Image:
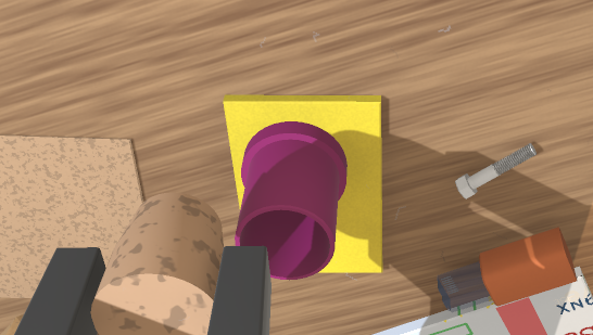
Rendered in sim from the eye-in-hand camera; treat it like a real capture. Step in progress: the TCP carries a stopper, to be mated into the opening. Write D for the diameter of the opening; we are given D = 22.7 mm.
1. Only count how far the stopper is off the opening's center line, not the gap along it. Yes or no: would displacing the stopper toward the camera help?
No
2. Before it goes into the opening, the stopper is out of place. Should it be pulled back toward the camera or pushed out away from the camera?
Pushed out
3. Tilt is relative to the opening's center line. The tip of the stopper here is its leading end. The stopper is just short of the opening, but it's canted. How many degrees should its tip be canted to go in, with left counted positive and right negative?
-2°
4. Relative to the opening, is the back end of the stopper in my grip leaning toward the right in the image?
Yes
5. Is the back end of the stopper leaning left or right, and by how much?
Right, 2°
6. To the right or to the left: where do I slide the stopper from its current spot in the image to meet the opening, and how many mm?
To the right, 24 mm
